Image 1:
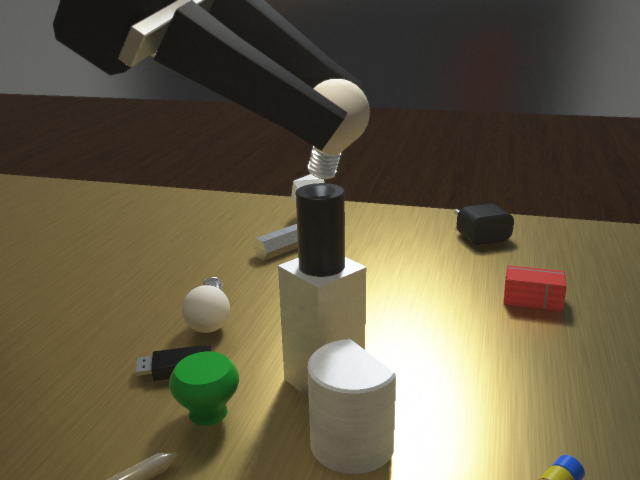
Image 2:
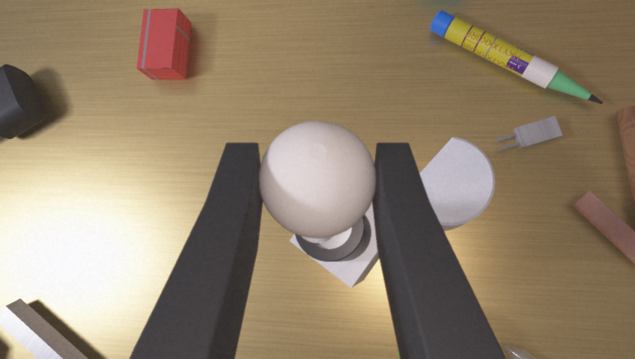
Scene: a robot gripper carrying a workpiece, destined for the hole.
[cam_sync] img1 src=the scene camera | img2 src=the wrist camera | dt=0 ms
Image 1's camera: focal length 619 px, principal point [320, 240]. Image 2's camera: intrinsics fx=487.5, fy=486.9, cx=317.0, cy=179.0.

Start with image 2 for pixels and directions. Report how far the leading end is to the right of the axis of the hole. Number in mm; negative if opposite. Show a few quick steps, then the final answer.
Leading end at [317, 223], hole at [328, 225]
Gap along the axis ≈ 8.8 mm
Pushed straight in, it lands at [321, 224]
Its miss has a component of 7.0 px to the left
Scale that way ≈ 2.98 px/mm
Offset = 7.0 / 2.98 = 2.3 mm
So: -2.3
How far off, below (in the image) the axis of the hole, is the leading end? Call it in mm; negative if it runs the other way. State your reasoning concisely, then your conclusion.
Leading end at [317, 223], hole at [328, 225]
Gap along the axis ≈ 8.8 mm
Pushed straight in, it lands at [321, 224]
Its miss has a component of 0.8 px toward the top of the picture
Scale that way ≈ 3.02 px/mm
Offset = 0.8 / 3.02 = 0.3 mm
So: -0.3
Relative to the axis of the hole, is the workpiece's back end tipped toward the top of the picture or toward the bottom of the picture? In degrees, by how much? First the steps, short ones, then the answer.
Leading end at [317, 223]
30 mm back along its center line: [317, 182]
If it were straight, that would be at [298, 214]
The difference has a component of 32.6 px toward the top of the picture
At about 3.86 px/mm, that's 32.6 / 3.86 = 8.4 mm
Its back end leans asin(8.4 / 30) = 16° that way, so its leading end points toward the bottom of the picture
So: up, 16 degrees
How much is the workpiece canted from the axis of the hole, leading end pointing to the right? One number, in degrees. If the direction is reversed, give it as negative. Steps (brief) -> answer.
Leading end at [317, 223]
30 mm back along its center line: [317, 182]
If it were straight, that would be at [298, 214]
The difference has a component of 17.9 px to the right
At about 3.83 px/mm, that's 17.9 / 3.83 = 4.7 mm
Its back end leans asin(4.7 / 30) = 9° that way, so its leading end points to the left
So: -9
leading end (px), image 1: [321, 171]
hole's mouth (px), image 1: [320, 190]
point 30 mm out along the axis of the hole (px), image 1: [318, 129]
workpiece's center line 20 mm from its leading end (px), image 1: [330, 135]
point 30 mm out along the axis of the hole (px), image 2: [313, 218]
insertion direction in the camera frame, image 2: [0.16, 0.16, 0.97]
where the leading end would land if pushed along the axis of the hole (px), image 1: [321, 189]
